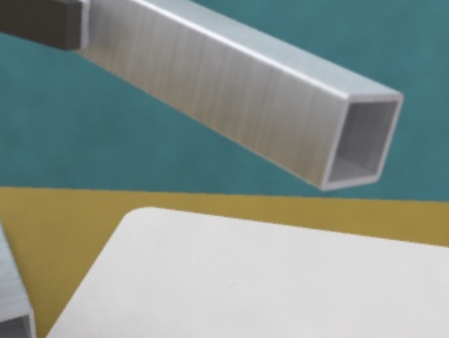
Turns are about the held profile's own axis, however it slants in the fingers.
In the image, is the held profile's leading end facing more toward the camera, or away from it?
Toward

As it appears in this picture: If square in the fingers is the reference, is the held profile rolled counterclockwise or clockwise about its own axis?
Clockwise

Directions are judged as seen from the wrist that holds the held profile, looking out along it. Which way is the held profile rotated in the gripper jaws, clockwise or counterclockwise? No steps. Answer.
Counterclockwise

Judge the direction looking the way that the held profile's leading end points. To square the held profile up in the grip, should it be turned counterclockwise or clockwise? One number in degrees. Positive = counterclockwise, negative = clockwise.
-10
